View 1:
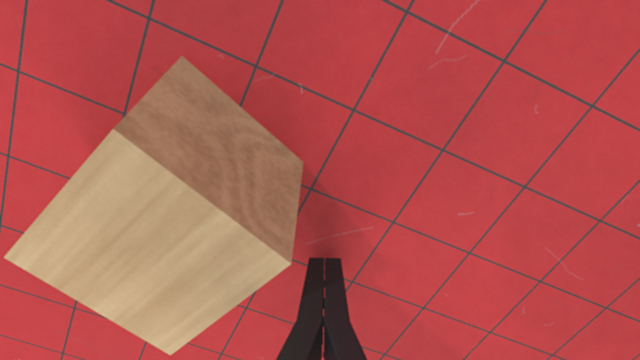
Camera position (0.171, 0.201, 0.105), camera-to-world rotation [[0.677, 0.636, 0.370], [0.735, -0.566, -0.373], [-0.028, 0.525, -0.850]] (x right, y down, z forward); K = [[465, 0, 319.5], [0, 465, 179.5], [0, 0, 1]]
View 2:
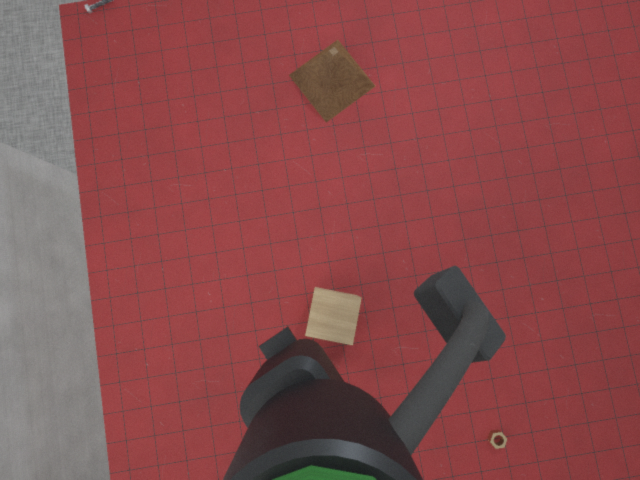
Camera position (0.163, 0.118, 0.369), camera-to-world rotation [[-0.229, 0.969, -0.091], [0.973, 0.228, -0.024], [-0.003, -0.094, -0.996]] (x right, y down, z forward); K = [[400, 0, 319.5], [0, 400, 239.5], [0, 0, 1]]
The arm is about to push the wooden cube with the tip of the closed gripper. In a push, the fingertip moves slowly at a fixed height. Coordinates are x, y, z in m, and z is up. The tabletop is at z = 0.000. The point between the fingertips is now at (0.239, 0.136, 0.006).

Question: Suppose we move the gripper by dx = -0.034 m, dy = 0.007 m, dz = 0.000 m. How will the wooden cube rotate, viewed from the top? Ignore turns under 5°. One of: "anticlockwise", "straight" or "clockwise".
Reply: anticlockwise
